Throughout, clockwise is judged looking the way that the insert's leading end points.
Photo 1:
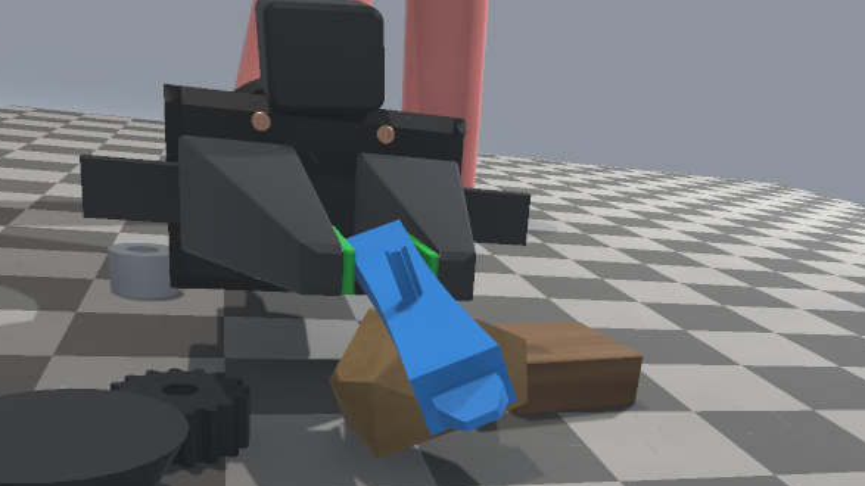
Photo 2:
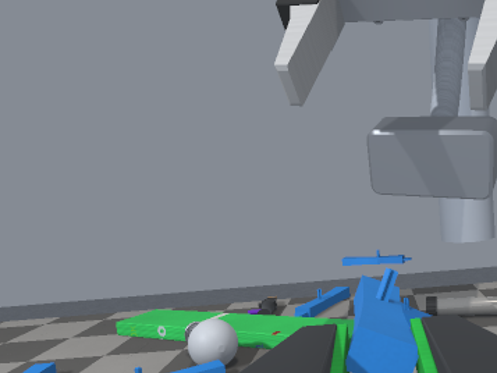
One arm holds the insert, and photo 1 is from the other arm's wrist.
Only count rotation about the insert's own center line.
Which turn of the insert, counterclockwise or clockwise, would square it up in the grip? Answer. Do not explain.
Counterclockwise
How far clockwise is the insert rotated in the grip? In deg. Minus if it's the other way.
+24
